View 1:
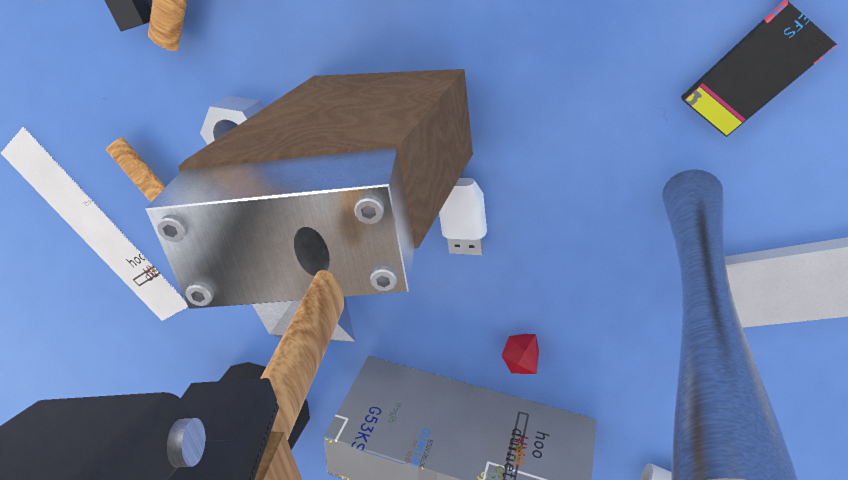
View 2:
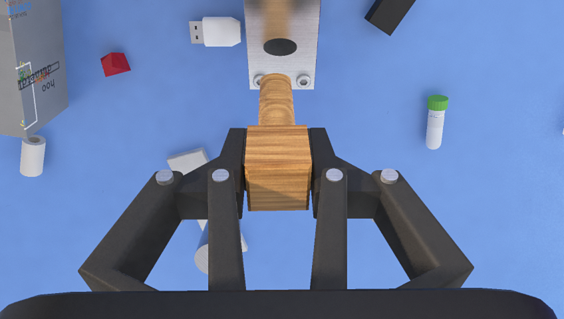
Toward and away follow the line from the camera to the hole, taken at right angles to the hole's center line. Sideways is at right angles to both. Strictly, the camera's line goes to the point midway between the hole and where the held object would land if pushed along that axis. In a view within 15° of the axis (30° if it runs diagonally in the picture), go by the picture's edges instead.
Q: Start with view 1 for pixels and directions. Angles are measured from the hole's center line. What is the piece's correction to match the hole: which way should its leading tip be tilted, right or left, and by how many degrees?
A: Left, 5 degrees
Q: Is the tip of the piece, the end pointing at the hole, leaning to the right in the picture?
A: Yes
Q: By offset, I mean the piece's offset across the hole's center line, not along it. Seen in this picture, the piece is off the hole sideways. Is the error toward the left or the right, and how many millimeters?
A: Toward the right, 7.1 mm
